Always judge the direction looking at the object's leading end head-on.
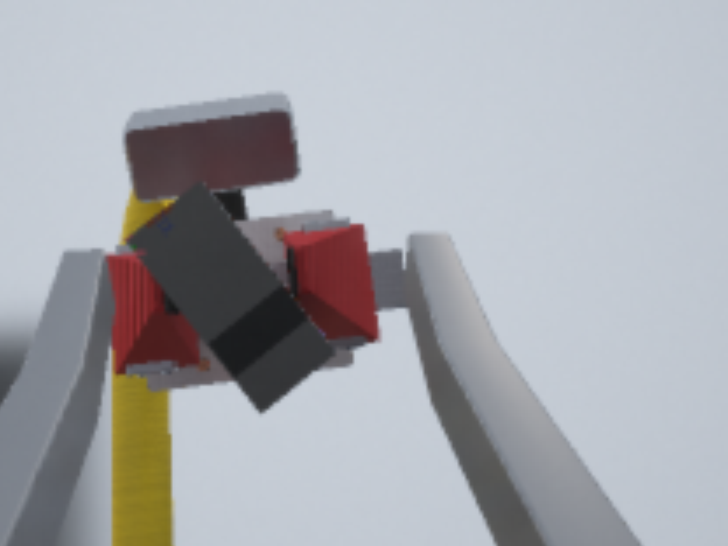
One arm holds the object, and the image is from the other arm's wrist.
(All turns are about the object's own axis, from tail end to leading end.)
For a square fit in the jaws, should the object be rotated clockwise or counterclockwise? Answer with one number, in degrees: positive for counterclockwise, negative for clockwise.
-31

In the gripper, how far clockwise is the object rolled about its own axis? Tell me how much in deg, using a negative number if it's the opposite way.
-31
